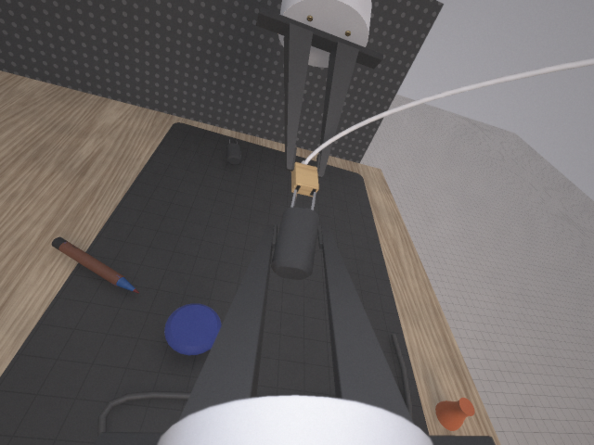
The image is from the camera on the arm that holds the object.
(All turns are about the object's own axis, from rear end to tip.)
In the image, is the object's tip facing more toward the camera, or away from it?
Away
